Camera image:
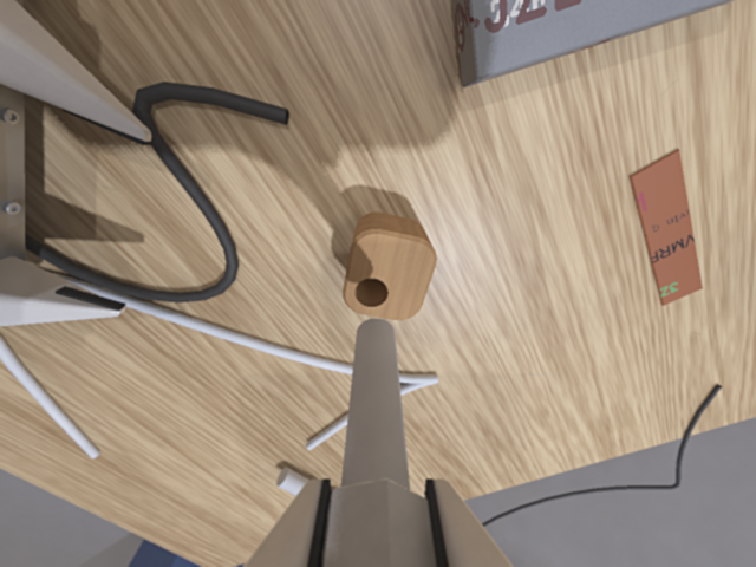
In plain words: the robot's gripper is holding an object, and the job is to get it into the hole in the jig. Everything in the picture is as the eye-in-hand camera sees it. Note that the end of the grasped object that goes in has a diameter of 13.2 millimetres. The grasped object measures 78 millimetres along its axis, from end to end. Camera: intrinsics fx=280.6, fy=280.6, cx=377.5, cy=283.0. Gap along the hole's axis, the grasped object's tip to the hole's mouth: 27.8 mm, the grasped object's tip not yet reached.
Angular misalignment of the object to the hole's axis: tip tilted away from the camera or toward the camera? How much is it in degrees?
0°
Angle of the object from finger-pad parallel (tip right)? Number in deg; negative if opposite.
0
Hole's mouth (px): (371, 293)
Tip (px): (375, 334)
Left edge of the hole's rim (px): (354, 292)
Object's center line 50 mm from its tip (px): (375, 505)
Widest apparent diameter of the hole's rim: 34 px
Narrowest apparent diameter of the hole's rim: 29 px
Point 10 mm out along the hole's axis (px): (371, 305)
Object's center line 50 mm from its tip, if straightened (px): (373, 505)
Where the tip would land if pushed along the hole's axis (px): (376, 293)
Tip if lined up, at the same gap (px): (369, 333)
